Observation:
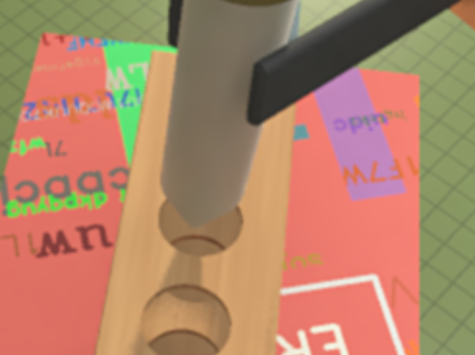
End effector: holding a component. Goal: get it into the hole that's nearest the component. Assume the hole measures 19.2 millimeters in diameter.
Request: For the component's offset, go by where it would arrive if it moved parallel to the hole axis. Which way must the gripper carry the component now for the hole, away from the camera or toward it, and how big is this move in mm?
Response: Away from the camera, 1.2 mm.
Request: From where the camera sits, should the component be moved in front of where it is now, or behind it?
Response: behind
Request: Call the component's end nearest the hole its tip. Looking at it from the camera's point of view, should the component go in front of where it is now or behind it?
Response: behind
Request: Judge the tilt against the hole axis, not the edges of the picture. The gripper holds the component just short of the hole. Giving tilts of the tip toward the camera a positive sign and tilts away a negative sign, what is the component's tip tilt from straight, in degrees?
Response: -3°
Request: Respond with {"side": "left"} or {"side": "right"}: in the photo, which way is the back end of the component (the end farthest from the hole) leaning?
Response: {"side": "right"}
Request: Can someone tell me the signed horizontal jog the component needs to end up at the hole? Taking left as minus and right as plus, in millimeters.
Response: +1.2 mm
